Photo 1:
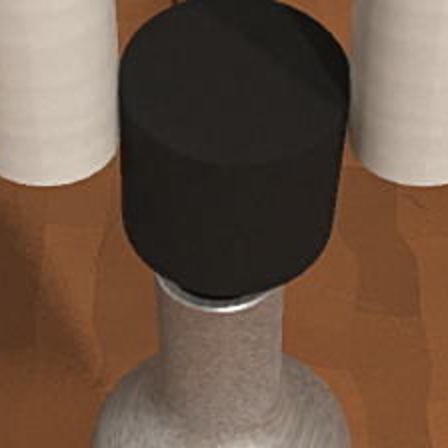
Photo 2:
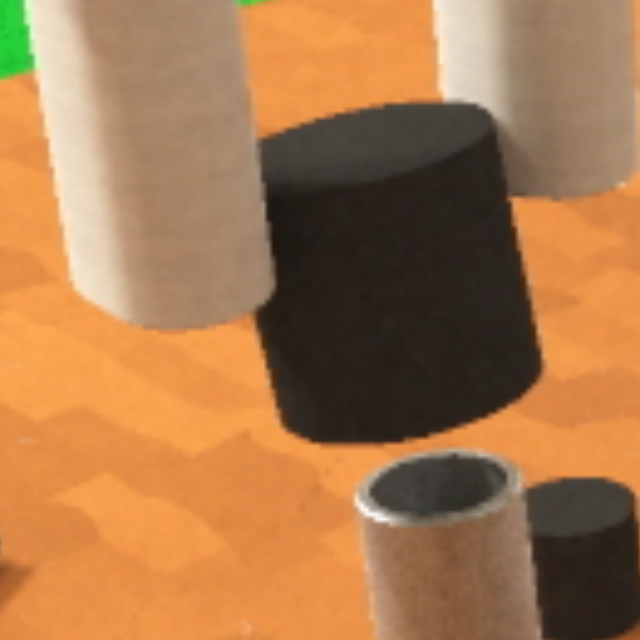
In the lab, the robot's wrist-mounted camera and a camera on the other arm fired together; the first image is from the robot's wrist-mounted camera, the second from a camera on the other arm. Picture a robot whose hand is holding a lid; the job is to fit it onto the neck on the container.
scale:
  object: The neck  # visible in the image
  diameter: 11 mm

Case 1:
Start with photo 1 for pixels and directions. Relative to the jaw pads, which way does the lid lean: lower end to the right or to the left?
left
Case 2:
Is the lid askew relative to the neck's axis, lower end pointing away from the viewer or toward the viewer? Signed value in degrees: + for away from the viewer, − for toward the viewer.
+6
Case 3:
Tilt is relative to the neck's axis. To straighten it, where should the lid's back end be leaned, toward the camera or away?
It should be leaned away from the camera.
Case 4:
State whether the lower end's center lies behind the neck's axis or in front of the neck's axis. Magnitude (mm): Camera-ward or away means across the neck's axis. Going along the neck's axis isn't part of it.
in front, 0.5 mm
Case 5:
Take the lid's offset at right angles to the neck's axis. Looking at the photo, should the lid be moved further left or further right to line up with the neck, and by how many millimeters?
Further left, 0.7 mm
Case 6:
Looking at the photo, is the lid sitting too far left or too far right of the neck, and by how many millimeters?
Too far right, 0.7 mm
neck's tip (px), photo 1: (219, 260)
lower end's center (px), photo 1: (227, 211)
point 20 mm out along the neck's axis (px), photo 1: (218, 79)
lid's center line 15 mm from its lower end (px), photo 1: (234, 85)
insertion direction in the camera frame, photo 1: [0.00, 0.72, 0.70]
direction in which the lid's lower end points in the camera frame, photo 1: [-0.04, 0.63, 0.77]
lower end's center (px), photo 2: (412, 394)
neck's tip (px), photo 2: (438, 484)
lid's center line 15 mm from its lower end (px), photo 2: (359, 163)
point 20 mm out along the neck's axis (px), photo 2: (398, 186)
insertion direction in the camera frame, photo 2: [0.08, 0.81, 0.58]
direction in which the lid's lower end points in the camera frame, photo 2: [0.18, 0.84, 0.52]
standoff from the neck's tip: 6.4 mm
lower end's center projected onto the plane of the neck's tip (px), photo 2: (425, 485)
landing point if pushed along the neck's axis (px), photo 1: (227, 265)
